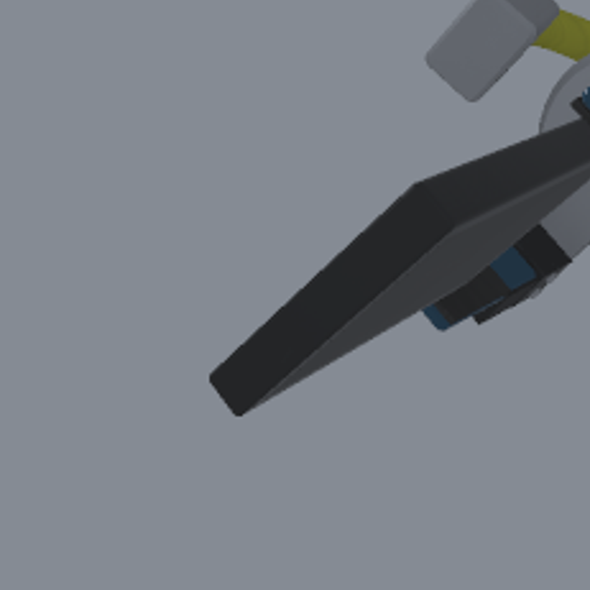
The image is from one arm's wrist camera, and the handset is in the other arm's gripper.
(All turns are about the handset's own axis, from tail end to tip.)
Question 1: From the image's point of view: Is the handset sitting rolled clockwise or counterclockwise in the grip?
clockwise
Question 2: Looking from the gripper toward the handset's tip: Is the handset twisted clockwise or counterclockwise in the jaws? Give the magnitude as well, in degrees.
counterclockwise, 3 degrees
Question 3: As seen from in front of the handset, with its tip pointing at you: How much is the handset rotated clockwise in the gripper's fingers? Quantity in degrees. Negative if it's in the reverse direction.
3
